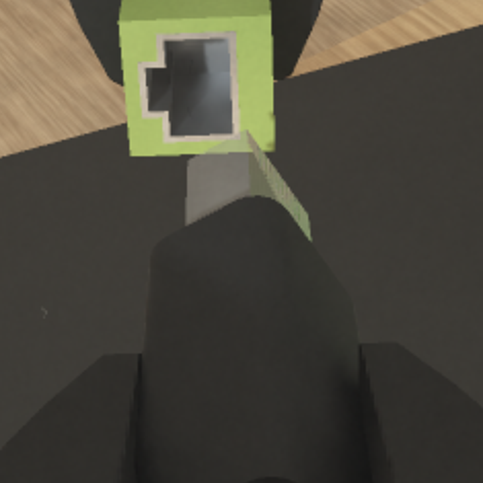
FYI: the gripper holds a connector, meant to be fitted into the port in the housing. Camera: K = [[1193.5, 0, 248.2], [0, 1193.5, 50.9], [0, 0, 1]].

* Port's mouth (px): (198, 88)
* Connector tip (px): (248, 186)
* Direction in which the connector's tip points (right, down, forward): [-0.03, -0.46, 0.89]
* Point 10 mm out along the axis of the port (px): (197, 134)
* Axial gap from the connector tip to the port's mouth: 18.7 mm
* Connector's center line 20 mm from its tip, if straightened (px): (255, 321)
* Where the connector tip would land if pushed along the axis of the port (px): (244, 93)

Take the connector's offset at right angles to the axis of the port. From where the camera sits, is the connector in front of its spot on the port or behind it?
behind

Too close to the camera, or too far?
Too far.

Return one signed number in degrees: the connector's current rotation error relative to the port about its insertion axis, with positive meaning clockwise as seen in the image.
-29

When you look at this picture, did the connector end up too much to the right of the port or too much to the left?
right

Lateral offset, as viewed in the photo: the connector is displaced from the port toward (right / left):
Right
